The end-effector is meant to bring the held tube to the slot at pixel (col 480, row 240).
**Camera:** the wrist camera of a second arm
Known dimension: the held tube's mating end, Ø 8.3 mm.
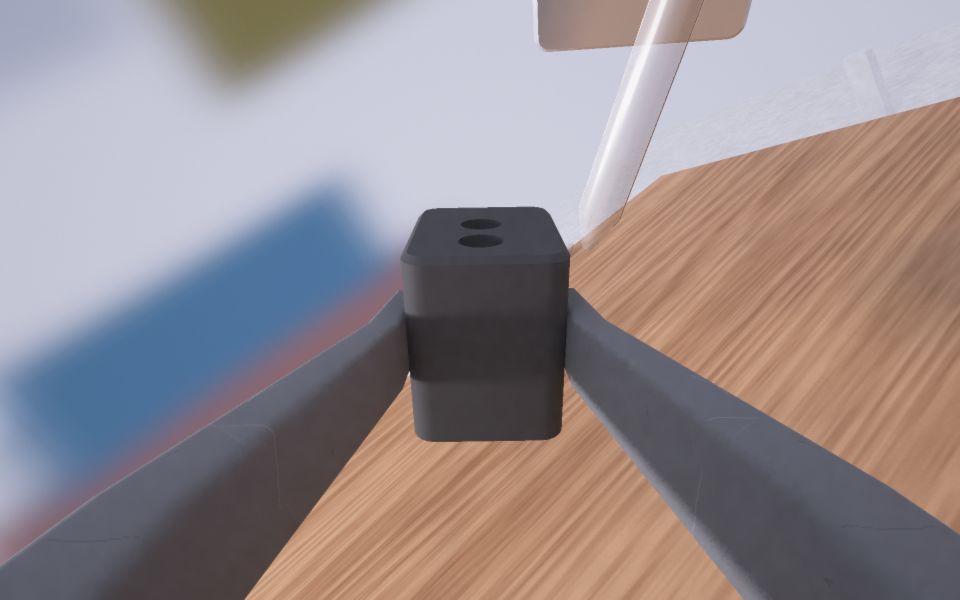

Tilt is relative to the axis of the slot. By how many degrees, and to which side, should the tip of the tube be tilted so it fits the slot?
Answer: 15° to the right
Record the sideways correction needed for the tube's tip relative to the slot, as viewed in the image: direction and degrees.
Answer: Right, 15°
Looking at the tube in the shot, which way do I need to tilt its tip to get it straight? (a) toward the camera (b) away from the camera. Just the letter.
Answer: a
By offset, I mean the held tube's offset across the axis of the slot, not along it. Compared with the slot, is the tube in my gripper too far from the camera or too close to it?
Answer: It's too close to the camera.
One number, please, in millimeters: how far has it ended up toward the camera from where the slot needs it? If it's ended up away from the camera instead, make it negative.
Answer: +8.9 mm
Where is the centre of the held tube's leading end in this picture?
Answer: (587, 247)
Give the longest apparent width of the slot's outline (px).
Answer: 45
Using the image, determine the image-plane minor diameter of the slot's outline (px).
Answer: 13
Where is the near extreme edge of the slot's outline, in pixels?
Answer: (478, 247)
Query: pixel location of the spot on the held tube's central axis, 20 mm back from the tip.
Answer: (622, 149)
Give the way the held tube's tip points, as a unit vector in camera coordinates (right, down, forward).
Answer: [-0.23, 0.85, 0.48]
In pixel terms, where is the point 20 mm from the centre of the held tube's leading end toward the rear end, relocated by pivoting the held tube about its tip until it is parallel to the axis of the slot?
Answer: (593, 144)
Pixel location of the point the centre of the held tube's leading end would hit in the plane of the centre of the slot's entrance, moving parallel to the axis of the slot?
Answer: (586, 254)
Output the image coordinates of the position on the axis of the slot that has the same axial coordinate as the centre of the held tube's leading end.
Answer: (480, 234)
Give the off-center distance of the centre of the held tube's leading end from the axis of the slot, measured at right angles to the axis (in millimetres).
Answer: 24.0
